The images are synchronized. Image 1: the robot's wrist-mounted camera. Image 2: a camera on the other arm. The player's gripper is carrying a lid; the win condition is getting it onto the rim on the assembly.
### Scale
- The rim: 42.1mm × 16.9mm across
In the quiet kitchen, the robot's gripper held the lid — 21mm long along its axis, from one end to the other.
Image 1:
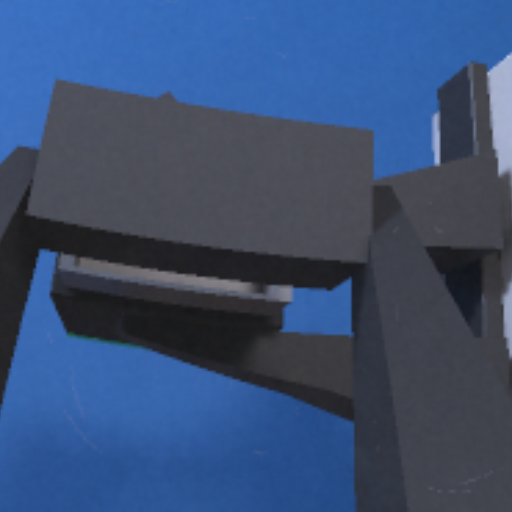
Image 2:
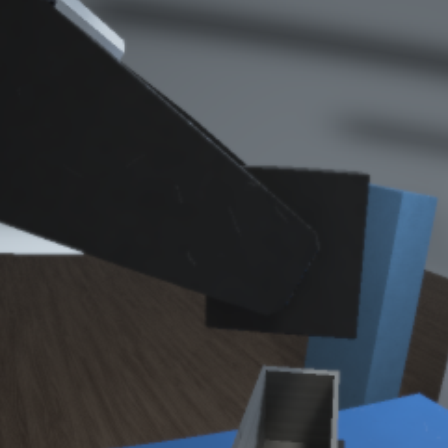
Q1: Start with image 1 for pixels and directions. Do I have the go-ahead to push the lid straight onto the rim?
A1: Yes. It's lined up and straight, so guide it straight on.
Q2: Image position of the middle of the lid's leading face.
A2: (192, 215)
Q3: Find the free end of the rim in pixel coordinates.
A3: (180, 244)
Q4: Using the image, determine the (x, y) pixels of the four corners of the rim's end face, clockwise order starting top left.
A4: (73, 182), (296, 216), (291, 302), (58, 268)
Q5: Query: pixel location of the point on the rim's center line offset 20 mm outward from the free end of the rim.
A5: (191, 217)
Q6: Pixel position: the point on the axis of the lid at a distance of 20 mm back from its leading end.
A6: (208, 177)
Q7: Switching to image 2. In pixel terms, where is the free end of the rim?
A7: (292, 411)
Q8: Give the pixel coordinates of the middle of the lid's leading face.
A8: (295, 292)
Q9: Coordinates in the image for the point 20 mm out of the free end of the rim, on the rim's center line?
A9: (296, 307)
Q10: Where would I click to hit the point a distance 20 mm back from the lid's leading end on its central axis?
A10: (303, 174)
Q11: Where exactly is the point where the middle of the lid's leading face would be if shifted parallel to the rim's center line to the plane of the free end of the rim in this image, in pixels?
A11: (290, 411)
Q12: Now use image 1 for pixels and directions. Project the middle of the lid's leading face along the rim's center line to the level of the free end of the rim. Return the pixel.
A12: (180, 245)
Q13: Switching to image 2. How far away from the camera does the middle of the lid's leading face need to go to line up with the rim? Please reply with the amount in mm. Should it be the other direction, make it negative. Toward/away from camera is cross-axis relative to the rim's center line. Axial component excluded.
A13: -0.1
